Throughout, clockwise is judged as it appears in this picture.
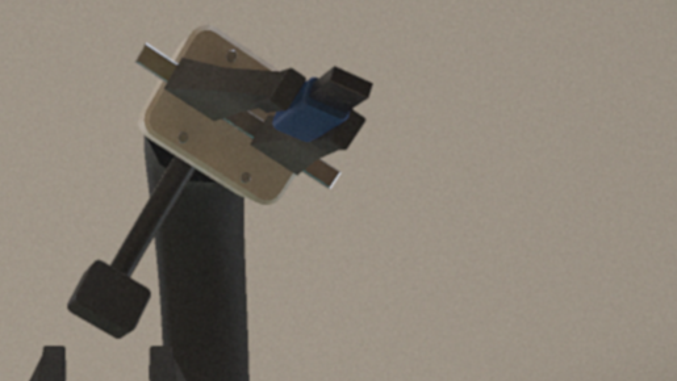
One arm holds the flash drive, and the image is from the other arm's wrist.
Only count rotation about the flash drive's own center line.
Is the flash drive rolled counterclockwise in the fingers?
yes
